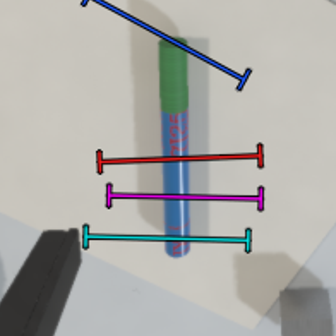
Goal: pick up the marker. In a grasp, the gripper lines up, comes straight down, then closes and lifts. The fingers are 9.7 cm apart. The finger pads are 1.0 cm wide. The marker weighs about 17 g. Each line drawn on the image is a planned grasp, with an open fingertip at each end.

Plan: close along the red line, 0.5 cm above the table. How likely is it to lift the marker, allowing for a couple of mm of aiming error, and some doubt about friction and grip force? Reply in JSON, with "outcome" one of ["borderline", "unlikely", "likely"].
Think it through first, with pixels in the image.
Open fingertips: (99, 162) and (260, 155)
Way in: clear.
The fingers overlap it by 1.1 cm from their tips.
Width at the pads: 1.5 cm
Once gripped, the pads press on it head-on.
Weight: about 17 g
Center of mass: (175, 151), 0.8 cm horizontally from the middle of where it's gripped
The pads can hold that.
Answer: {"outcome": "likely"}
